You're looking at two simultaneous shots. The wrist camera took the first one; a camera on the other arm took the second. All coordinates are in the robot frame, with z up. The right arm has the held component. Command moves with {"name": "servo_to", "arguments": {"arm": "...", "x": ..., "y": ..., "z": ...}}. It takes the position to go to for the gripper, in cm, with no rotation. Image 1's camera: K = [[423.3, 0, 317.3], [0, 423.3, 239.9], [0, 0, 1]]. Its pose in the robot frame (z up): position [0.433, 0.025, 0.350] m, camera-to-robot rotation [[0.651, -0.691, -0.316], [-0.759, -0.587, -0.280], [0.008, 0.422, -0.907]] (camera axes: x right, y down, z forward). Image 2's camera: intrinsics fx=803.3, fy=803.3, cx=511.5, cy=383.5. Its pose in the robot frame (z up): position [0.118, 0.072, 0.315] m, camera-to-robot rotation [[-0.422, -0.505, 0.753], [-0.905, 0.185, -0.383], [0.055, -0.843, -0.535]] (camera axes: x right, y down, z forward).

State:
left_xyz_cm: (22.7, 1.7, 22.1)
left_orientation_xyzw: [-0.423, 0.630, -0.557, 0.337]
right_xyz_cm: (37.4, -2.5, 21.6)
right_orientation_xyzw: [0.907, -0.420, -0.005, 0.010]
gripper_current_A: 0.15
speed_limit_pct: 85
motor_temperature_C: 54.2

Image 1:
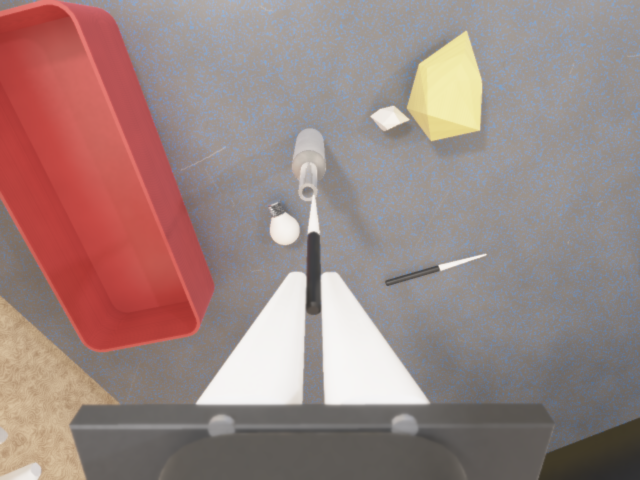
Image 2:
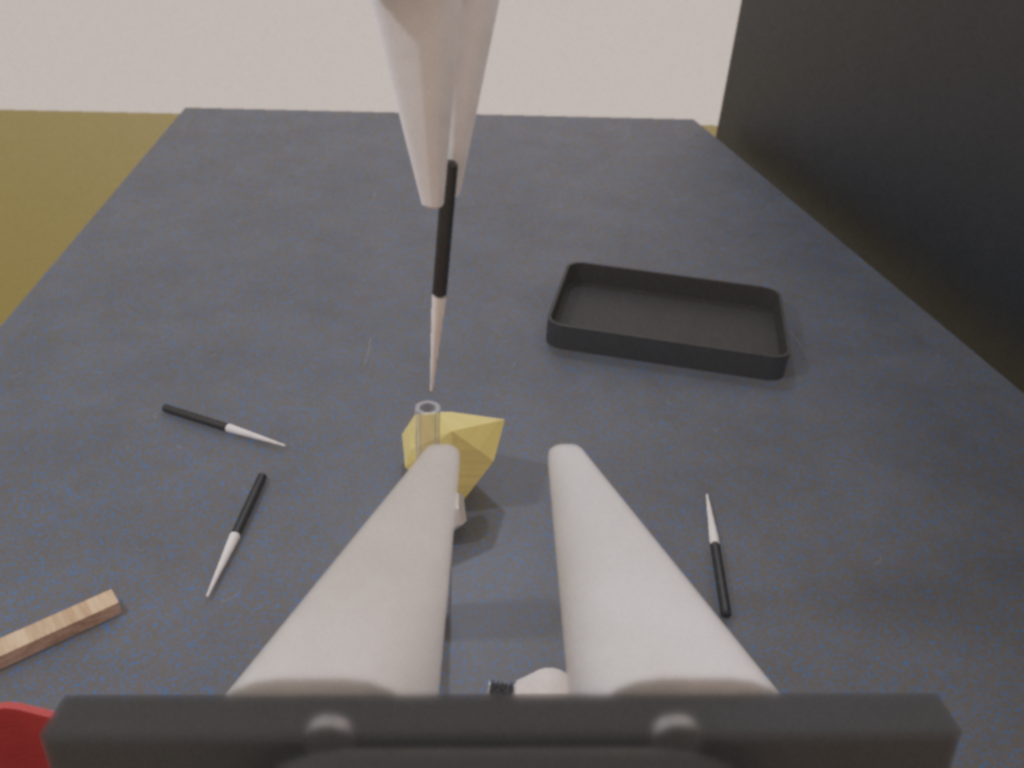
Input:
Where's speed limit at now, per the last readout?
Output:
85%

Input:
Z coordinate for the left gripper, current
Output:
22.1

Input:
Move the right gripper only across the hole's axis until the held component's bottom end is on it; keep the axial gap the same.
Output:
{"name": "servo_to", "arguments": {"arm": "right", "x": 37.2, "y": -2.3, "z": 21.6}}
